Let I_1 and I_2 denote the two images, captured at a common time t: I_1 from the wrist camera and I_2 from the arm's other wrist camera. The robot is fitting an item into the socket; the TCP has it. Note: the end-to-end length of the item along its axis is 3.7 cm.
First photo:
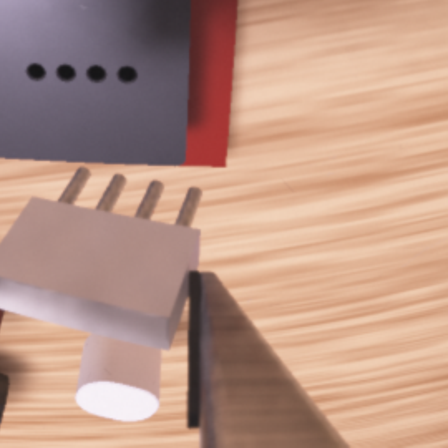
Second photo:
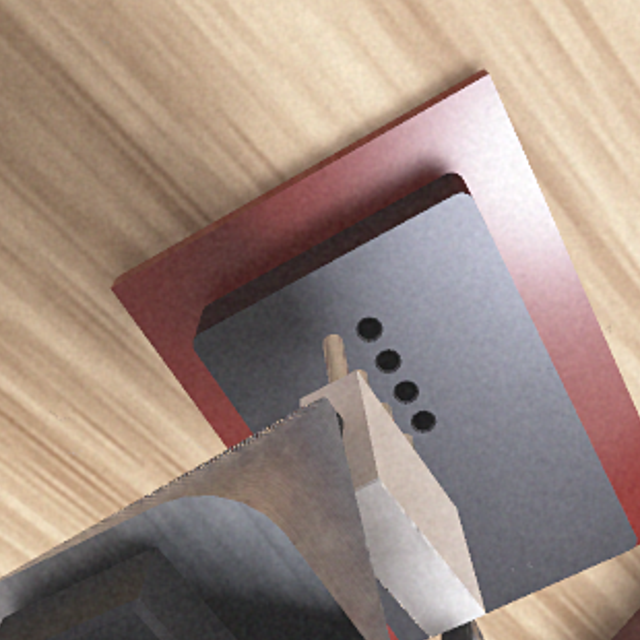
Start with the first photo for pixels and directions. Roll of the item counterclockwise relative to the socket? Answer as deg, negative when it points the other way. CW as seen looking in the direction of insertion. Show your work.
Across its leading end, its midline runs from [78, 171] to [201, 193]
Matched to the socket, that would run from [77, 170] to [201, 194]
So it's rolled about 1° counterclockwise
=> +1
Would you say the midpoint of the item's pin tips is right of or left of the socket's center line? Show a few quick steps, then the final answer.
Leading end at [138, 182], socket at [81, 73]
Gap along the axis ≈ 40.7 mm
Pushed straight in, it lands at [149, 80]
Its miss has a component of 68.6 px right
Scale that way ≈ 3.87 px/mm
Offset = 68.6 / 3.87 = 17.7 mm
=> right
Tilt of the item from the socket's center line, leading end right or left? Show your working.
Leading end at [138, 182]
30 mm back along its center line: [86, 286]
If it were straight, that would be at [126, 294]
The difference has a component of 40.6 px left
At about 5.84 px/mm, that's 40.6 / 5.84 = 7.0 mm
Its back end leans asin(7.0 / 30) = 13° that way, so its leading end points right
=> right
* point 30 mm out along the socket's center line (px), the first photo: [61, 142]
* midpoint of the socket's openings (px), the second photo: [397, 377]
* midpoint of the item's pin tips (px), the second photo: [370, 394]
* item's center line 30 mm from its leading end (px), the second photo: [399, 530]
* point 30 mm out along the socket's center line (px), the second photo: [408, 449]
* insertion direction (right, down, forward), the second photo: [-0.06, -0.52, 0.85]
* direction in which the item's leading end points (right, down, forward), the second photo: [-0.15, -0.68, 0.71]
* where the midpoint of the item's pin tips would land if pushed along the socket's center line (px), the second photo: [361, 302]
